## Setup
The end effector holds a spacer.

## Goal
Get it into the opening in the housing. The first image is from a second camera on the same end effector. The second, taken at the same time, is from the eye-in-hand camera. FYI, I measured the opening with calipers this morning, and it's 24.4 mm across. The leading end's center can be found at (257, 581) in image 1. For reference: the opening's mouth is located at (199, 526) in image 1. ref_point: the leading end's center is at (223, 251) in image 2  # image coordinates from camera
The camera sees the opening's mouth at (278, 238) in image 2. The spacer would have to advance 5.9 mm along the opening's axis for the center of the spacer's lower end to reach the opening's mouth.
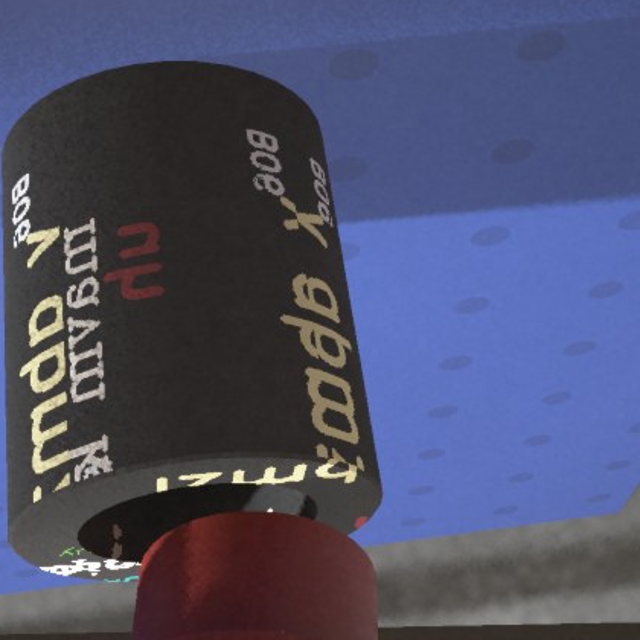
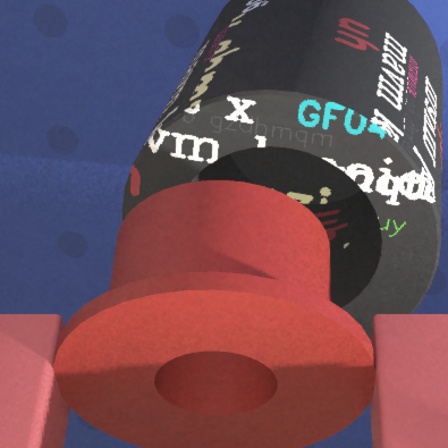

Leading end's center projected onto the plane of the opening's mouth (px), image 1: (251, 523)
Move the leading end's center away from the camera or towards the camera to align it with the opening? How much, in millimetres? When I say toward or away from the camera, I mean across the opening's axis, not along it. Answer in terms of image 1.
1.4 mm towards
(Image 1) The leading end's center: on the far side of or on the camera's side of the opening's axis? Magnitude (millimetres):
1.4 mm to the far side
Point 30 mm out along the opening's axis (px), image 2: (228, 419)
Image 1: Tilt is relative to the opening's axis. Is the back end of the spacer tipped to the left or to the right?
left
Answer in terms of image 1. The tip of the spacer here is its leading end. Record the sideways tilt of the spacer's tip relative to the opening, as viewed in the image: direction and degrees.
Right, 8°
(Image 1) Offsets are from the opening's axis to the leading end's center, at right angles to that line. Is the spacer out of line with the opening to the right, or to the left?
right
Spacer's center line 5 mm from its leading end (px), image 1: (255, 626)
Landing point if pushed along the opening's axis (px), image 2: (233, 223)
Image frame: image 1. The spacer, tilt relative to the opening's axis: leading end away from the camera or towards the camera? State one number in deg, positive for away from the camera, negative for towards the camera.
17
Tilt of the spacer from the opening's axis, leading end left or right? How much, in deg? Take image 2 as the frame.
12° left
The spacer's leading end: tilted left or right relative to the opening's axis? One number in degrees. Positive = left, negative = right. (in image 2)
12
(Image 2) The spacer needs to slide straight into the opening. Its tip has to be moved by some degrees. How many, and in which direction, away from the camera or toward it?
15 degrees, away from the camera.
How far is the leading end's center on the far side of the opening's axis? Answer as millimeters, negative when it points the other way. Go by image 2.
-0.2
